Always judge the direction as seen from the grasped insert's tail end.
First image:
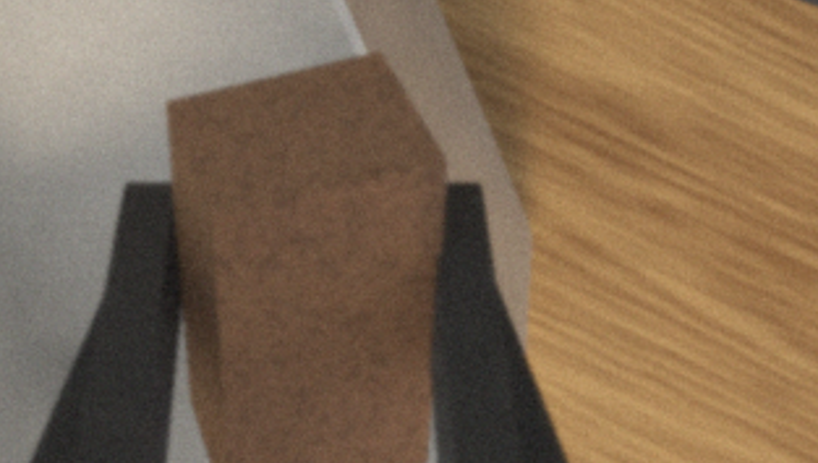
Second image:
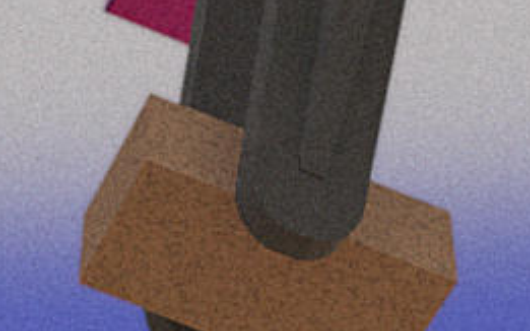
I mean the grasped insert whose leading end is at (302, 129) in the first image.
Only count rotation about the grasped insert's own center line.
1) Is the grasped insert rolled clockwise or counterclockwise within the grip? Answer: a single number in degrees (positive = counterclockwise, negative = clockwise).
-19.9
